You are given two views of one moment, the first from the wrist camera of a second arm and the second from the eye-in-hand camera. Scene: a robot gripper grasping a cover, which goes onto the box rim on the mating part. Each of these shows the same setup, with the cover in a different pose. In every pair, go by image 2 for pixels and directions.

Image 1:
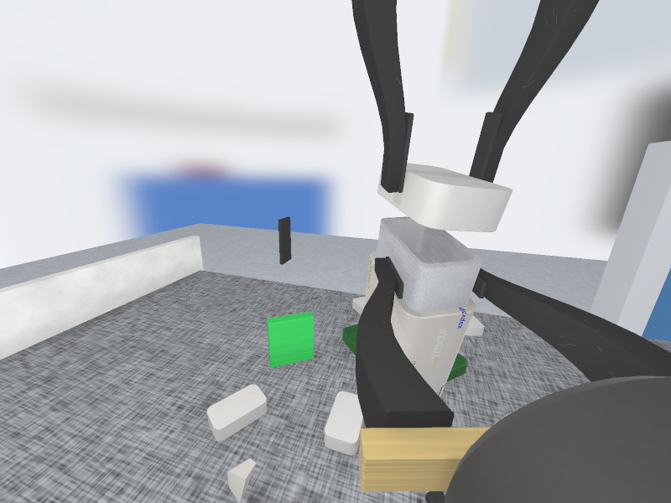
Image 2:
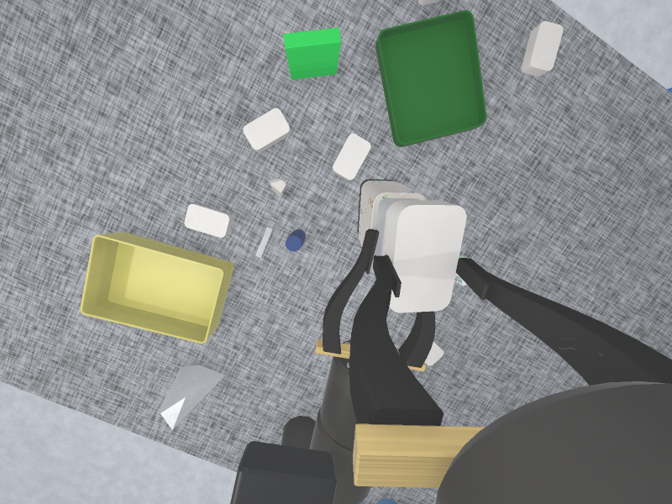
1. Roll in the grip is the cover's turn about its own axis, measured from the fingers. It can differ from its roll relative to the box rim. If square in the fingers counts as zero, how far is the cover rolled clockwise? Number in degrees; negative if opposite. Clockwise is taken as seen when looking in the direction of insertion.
0
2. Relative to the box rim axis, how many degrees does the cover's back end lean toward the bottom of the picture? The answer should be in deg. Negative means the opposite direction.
-3
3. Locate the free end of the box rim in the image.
(405, 247)
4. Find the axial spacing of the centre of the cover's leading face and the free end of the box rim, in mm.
14.7 mm

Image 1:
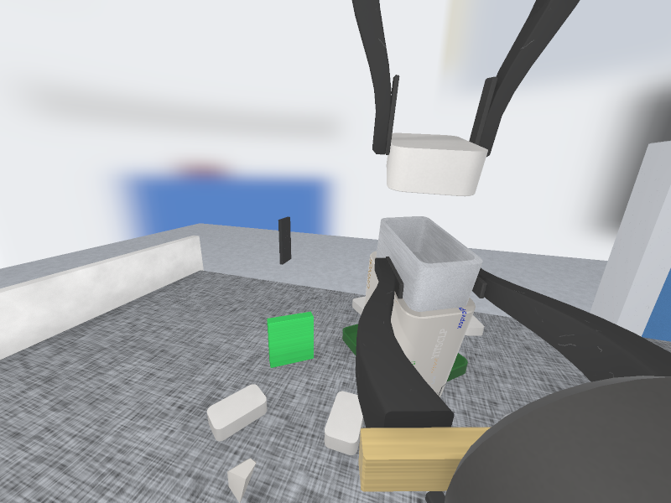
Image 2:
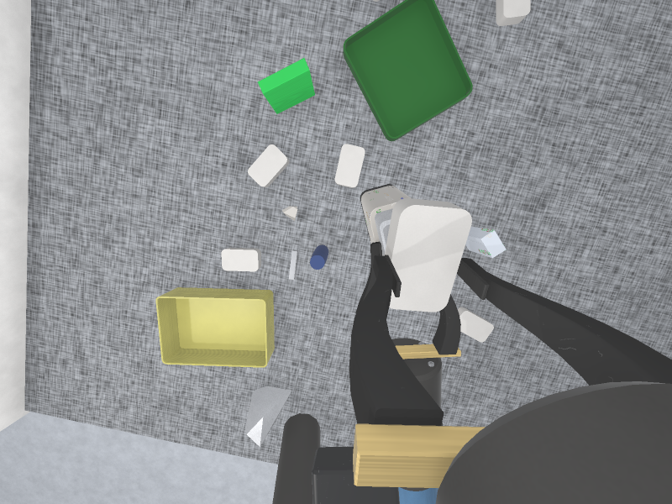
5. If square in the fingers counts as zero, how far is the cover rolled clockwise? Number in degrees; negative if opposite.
4
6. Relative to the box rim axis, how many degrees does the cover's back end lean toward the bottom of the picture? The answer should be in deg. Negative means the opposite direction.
0
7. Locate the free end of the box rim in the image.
(407, 253)
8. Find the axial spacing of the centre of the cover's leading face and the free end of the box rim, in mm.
27.8 mm

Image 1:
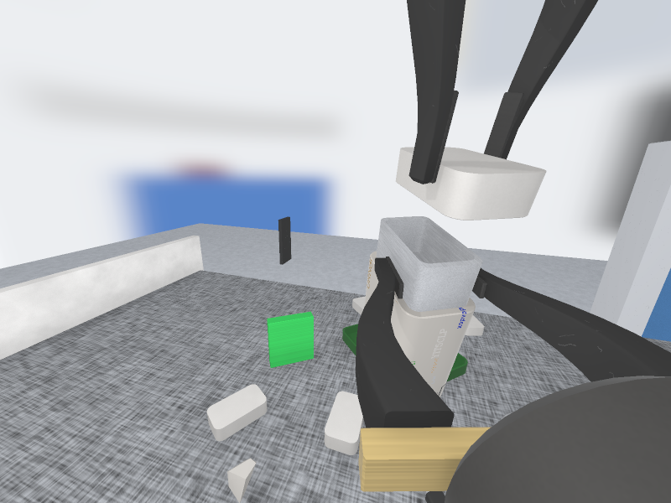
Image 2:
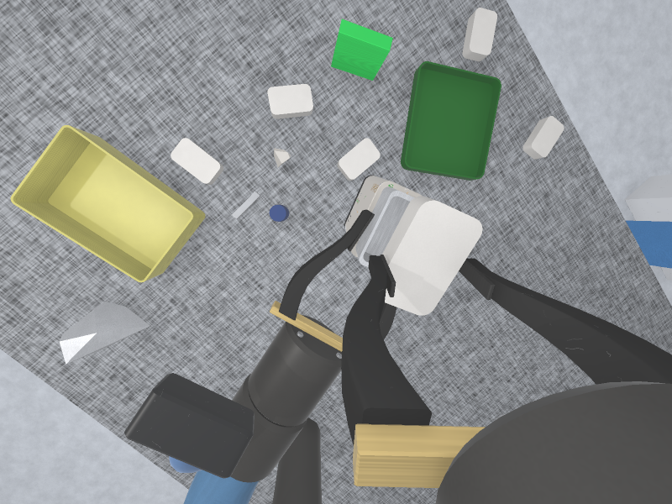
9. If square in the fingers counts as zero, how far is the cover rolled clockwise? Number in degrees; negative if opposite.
22
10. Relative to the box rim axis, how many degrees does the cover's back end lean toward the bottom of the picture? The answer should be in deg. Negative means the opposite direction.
0
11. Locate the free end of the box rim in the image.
(394, 235)
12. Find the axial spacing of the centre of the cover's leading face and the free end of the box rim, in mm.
22.3 mm

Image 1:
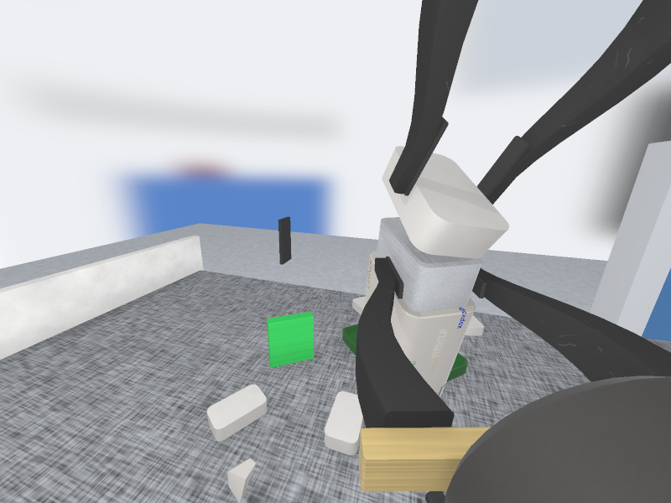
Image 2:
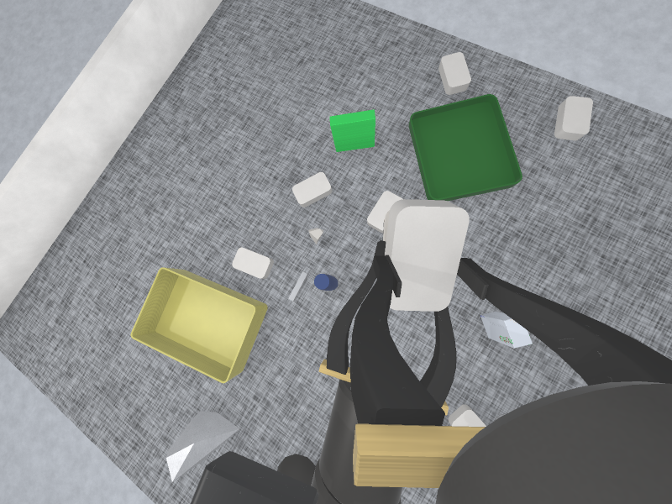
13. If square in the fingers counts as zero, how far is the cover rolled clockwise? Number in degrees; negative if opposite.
0
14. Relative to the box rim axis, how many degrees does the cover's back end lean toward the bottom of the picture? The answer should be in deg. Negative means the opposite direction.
18
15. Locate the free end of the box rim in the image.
(413, 253)
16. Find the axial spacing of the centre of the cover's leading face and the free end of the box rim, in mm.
13.0 mm
